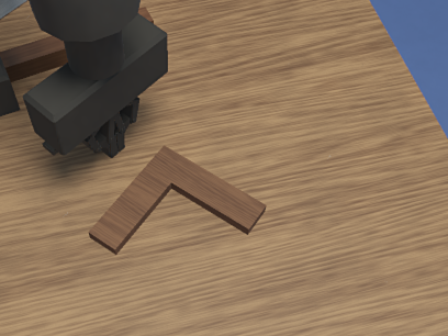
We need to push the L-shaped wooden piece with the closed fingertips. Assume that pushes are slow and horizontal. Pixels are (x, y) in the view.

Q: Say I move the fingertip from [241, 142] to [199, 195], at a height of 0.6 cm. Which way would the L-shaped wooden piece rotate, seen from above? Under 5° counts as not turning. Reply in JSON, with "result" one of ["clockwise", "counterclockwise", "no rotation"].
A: {"result": "clockwise"}
